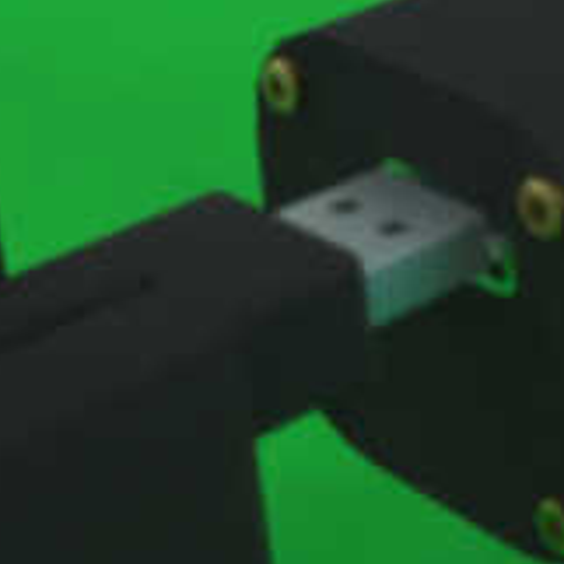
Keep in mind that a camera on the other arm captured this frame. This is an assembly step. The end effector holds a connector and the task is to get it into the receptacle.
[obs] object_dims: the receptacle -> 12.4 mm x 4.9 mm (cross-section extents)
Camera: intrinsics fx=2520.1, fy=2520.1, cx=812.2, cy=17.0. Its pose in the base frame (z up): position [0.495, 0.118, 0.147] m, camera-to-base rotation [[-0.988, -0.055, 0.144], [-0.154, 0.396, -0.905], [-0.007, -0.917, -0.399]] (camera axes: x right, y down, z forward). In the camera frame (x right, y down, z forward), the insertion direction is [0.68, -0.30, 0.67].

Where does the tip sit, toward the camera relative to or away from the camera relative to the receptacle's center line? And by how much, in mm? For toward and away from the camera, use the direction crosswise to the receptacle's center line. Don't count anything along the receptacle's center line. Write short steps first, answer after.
Tip at (436, 217), receptacle at (448, 226)
Gap along the axis ≈ 1.0 mm
Pushed straight in, it lands at (447, 212)
Its miss has a component of 5.5 px toward the camera
Scale that way ≈ 7.66 px/mm
Offset = 5.5 / 7.66 = 0.7 mm
Answer: toward, 0.7 mm
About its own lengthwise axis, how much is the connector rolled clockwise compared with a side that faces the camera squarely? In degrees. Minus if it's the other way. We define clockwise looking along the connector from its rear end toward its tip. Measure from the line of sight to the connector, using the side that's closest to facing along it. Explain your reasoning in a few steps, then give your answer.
Across its tip, its midline runs from (433, 189) to (439, 245)
Square to the camera, that would run from (423, 188) to (449, 246)
So it's rolled about 32° clockwise
Answer: 32
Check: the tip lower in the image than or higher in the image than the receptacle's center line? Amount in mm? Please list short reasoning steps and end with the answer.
Tip at (436, 217), receptacle at (448, 226)
Gap along the axis ≈ 1.0 mm
Pushed straight in, it lands at (447, 212)
Its miss has a component of 13.2 px up in the image
Scale that way ≈ 13.99 px/mm
Offset = 13.2 / 13.99 = 0.9 mm
Answer: higher, 0.9 mm
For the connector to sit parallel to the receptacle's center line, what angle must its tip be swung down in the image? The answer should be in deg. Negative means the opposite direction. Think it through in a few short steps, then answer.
Tip at (436, 217)
10 mm back along its center line: (322, 269)
If it were straight, that would be at (322, 268)
The difference has a component of 1.2 px down in the image
At about 14.61 px/mm, that's 1.2 / 14.61 = 0.1 mm
Its rear end leans asin(0.1 / 10) = 1° that way, so its tip points up in the image
Answer: 1
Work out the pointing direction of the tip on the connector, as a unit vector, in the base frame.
[-0.56, -0.83, 0.01]
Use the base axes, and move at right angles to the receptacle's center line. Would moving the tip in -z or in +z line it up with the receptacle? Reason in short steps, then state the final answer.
Move down in the image ≈ 0.9 mm, along [-0.46, 0.31, -0.83]
Move away from the camera ≈ 0.7 mm, along [0.69, -0.47, -0.55]
z: 0.9 × -0.83 + 0.7 × -0.55 = -1.1 mm
Answer: -z
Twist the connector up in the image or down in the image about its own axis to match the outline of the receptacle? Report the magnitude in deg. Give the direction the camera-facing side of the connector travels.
down, 2°
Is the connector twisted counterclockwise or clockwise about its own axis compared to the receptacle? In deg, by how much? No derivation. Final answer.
counterclockwise, 2°
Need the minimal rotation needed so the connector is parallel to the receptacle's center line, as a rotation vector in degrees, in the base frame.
[0, 0, 0]
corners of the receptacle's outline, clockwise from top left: (390, 169), (503, 223), (506, 285), (395, 229)
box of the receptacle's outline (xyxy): [390, 169, 506, 285]
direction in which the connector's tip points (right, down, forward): [0.68, -0.31, 0.67]
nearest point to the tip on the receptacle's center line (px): (436, 231)
